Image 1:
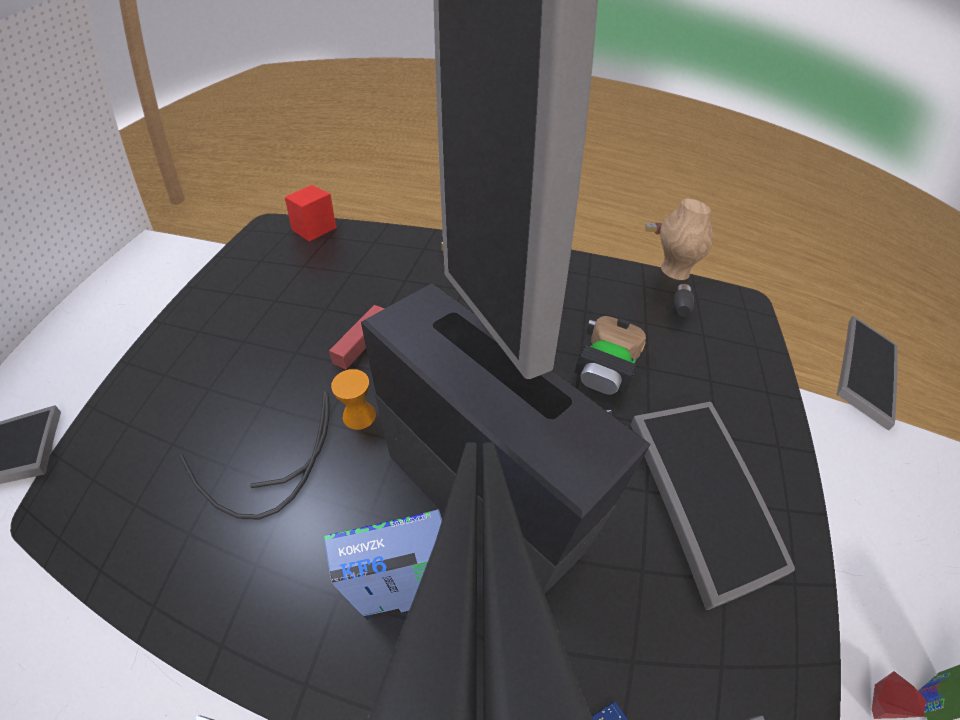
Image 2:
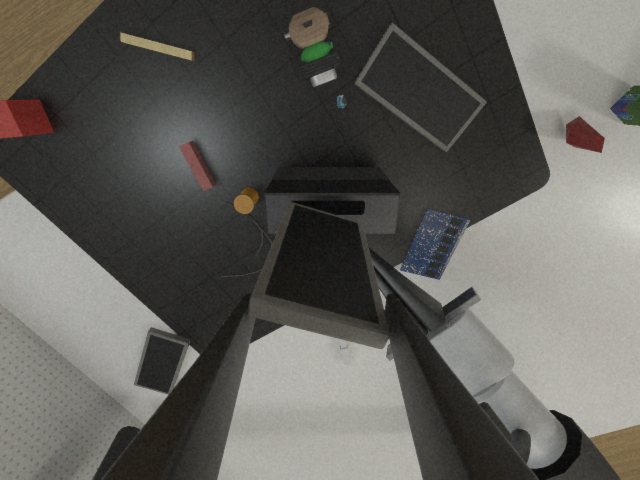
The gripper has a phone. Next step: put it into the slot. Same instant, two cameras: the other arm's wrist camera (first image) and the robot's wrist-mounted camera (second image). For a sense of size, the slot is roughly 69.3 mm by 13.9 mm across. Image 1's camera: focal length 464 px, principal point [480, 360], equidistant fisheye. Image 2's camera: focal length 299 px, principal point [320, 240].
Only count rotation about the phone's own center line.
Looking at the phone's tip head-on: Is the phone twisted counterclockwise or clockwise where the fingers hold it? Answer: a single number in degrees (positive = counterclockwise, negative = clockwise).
17
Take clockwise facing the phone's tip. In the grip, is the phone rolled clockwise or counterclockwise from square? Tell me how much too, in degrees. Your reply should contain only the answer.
counterclockwise, 17°
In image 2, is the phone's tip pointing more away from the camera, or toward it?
away
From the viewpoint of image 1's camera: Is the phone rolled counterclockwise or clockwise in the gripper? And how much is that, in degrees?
clockwise, 17°
